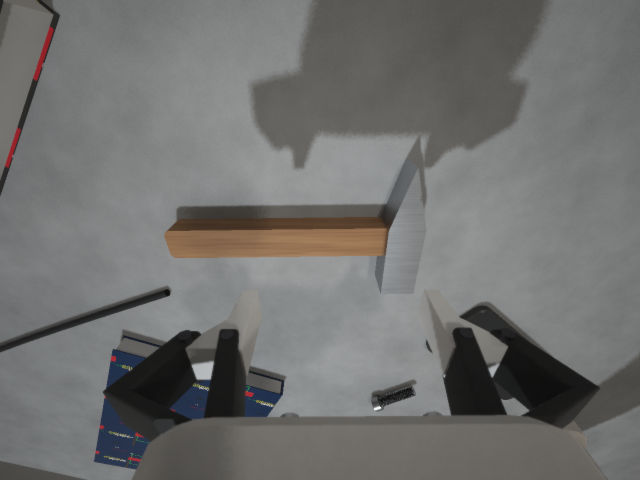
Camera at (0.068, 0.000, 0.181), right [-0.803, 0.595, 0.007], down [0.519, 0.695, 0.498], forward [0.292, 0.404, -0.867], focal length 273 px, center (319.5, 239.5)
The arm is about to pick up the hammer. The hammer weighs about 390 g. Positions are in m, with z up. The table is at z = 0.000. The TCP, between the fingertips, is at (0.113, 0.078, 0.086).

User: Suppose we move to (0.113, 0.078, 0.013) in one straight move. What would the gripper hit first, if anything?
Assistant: The hammer

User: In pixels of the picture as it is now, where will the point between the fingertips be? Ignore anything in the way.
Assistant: (332, 230)

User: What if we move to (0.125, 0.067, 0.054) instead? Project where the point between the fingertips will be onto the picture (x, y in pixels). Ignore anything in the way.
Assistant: (307, 260)

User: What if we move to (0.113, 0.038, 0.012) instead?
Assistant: (296, 185)

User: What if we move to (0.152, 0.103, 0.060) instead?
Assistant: (308, 326)

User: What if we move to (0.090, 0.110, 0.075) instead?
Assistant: (410, 305)
